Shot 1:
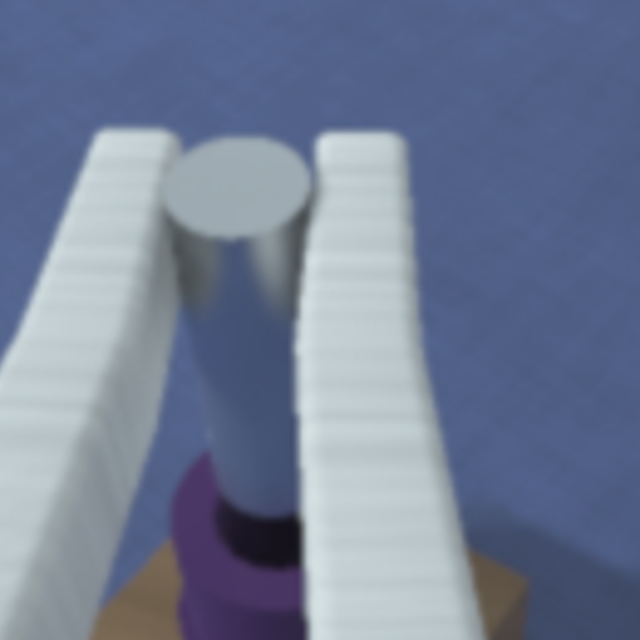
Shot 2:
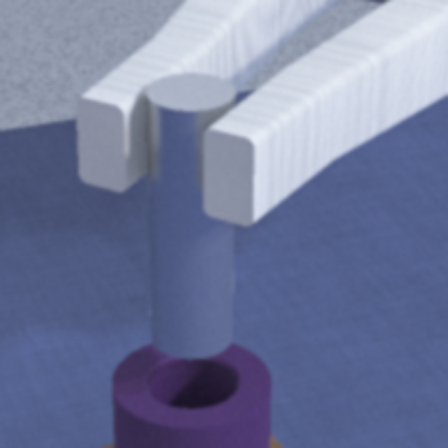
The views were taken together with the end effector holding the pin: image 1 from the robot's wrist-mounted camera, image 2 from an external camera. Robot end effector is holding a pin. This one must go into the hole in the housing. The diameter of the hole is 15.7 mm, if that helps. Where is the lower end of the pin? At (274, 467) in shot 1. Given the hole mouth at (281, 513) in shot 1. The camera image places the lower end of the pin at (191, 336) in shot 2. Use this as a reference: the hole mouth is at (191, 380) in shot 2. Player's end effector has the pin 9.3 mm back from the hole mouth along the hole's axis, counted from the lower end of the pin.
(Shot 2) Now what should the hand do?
It's lined up and straight, so push it straight in.
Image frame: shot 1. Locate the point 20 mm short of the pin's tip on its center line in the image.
(259, 357)
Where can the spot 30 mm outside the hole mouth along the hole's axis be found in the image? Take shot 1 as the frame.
(259, 355)
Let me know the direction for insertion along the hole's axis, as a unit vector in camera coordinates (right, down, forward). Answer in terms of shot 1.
[0.02, 0.80, 0.60]
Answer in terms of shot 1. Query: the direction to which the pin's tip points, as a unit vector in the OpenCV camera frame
[0.02, 0.80, 0.61]
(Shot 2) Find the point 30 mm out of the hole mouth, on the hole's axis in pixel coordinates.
(191, 228)
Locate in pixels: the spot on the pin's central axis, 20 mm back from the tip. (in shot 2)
(191, 232)
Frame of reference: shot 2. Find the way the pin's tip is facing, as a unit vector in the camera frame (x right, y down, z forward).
[-0.02, 0.85, 0.53]
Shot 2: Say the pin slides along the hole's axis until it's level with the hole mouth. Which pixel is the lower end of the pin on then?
(191, 381)
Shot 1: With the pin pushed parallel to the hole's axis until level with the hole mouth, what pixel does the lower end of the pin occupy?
(280, 511)
